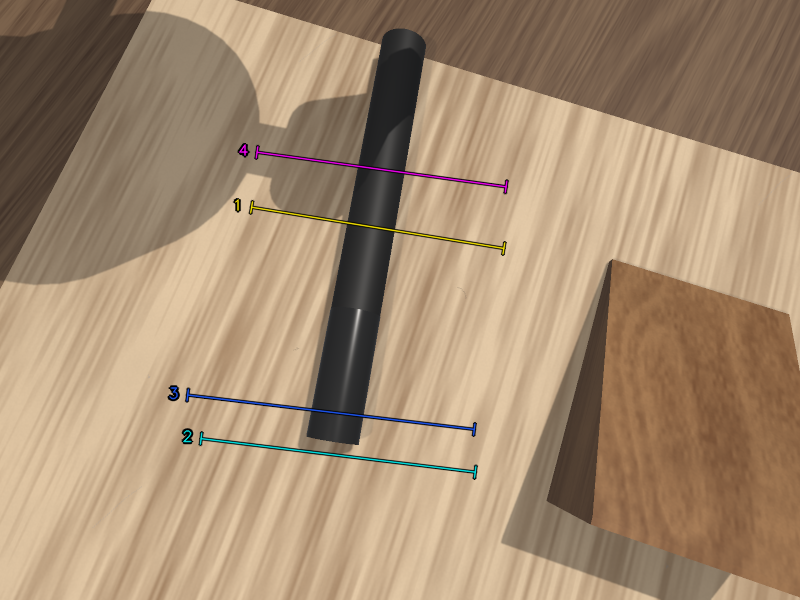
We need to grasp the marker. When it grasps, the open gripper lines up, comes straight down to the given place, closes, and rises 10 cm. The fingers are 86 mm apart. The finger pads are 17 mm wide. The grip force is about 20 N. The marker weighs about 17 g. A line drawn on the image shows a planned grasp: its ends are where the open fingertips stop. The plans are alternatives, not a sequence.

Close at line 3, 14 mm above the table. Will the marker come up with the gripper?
No.

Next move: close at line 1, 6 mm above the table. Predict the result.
It's held firmly, and lifts cleanly.
